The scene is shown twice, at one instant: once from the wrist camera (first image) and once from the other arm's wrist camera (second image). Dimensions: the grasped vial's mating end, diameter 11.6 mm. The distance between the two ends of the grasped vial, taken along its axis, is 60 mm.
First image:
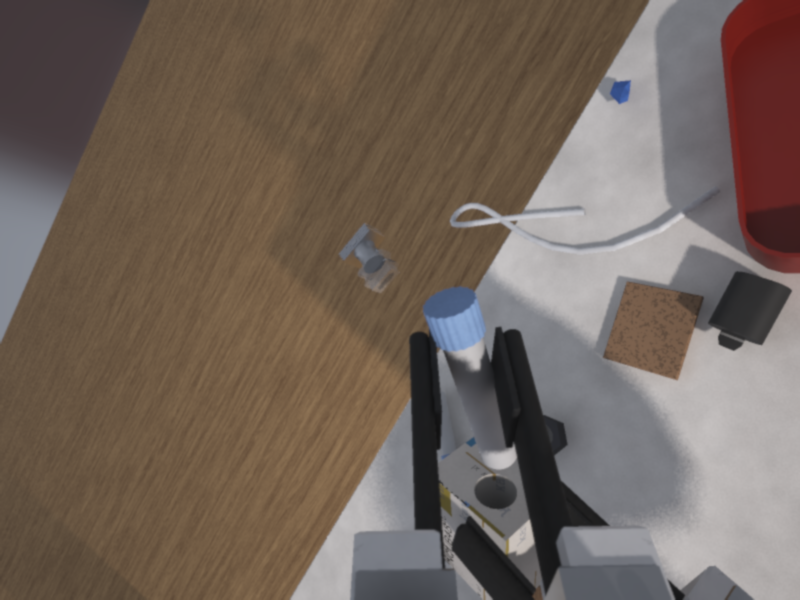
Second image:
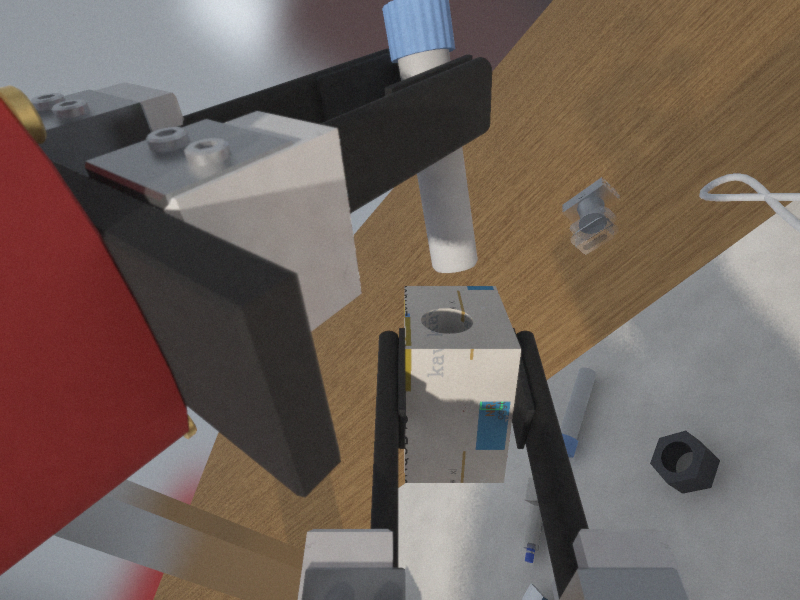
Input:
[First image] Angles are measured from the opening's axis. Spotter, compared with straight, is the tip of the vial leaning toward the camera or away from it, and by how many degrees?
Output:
Away from the camera, 3°
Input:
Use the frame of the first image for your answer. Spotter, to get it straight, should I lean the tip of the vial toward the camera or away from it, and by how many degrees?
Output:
Toward the camera, 3°
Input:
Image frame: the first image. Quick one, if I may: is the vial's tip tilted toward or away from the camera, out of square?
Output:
Away
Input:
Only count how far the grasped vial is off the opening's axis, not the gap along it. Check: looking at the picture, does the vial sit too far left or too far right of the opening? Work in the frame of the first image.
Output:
Too far right
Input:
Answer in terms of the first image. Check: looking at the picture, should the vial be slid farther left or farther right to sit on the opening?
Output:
Farther left
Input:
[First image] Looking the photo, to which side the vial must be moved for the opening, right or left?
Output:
Left
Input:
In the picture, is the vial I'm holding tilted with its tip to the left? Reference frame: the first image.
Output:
No
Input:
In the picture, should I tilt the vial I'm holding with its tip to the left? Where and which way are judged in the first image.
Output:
Yes
